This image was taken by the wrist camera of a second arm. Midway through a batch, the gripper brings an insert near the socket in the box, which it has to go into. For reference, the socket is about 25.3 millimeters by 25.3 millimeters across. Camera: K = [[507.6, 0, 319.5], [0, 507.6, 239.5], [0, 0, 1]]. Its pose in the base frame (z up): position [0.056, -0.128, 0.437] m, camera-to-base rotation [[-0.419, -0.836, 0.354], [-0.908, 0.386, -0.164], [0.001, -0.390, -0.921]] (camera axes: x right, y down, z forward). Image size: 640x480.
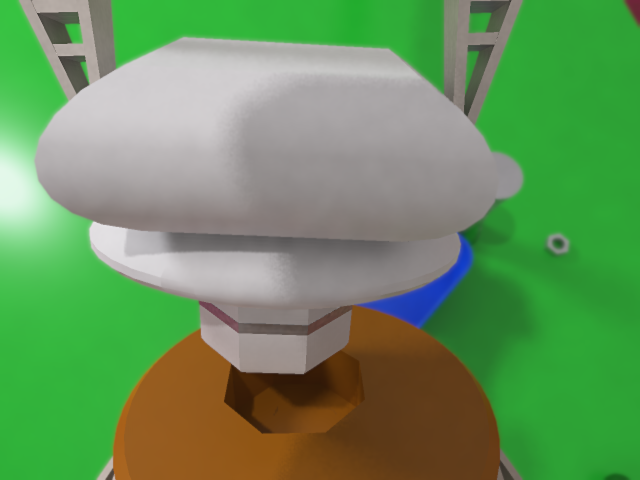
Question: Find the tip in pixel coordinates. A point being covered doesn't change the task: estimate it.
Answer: (277, 327)
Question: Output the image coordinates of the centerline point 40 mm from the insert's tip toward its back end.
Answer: (281, 96)
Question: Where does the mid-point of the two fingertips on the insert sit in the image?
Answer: (282, 145)
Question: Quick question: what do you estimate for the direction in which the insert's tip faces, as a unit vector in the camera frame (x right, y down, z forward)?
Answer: [-0.06, 0.89, 0.46]
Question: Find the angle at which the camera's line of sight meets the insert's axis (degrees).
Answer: 53 degrees
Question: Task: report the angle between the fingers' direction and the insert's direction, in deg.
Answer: 15 degrees
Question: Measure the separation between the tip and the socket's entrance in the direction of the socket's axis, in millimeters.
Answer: 12.5 mm
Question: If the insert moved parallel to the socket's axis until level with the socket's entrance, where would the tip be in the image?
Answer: (279, 382)
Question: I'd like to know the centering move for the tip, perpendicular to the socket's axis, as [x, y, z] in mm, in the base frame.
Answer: [-0.9, -2.8, -0.3]
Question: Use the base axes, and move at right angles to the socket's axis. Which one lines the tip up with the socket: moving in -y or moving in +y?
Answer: -y
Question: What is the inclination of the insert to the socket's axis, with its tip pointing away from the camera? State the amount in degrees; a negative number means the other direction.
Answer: 1
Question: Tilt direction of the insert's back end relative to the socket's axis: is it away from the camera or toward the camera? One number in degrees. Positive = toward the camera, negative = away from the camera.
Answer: 1
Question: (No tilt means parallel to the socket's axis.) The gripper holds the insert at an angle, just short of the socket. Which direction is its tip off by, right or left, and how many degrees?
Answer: Left, 3 degrees
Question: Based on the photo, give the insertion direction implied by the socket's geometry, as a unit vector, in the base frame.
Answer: [-0.59, 0.28, -0.76]
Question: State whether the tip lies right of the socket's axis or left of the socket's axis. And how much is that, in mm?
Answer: left, 3.0 mm
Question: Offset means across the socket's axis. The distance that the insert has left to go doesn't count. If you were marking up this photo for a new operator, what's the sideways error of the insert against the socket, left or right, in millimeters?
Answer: Left, 3.0 mm
